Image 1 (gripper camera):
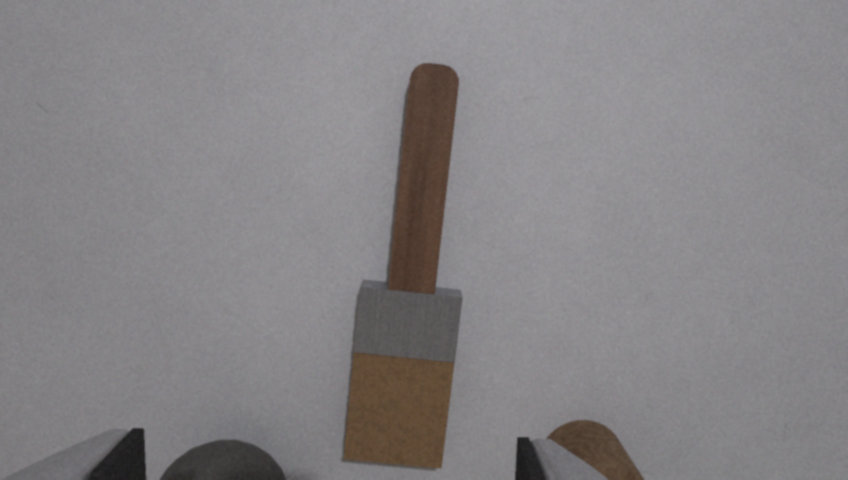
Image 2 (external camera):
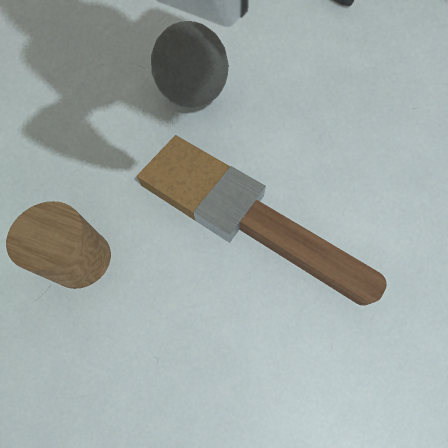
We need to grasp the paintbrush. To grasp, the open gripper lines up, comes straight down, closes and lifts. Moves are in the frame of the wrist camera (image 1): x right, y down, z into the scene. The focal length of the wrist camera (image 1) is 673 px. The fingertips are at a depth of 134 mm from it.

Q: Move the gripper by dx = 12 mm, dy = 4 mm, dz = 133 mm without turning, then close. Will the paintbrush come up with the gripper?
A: Yes.

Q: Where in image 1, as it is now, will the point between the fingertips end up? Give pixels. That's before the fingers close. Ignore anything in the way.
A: (407, 366)
